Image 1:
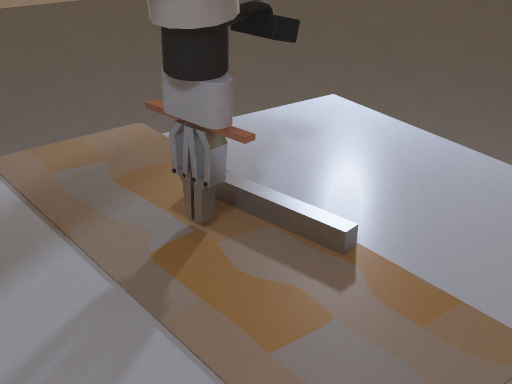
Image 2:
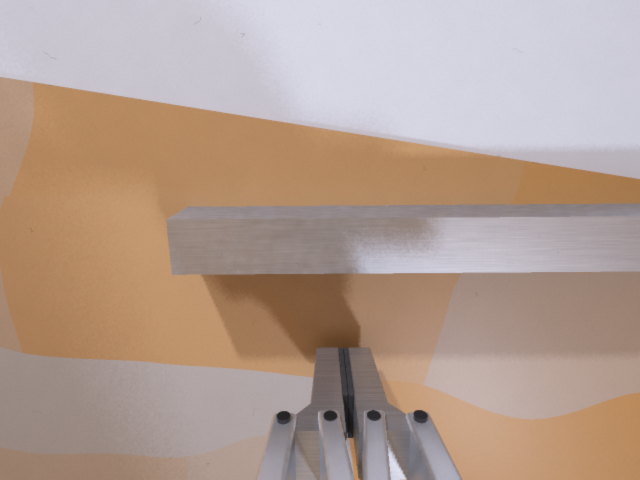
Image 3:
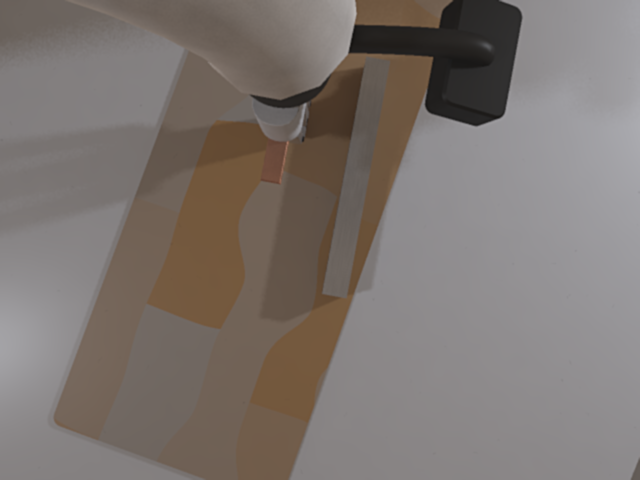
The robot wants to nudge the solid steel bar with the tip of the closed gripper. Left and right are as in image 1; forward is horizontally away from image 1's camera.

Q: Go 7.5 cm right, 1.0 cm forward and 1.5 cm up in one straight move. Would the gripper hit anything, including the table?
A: Yes
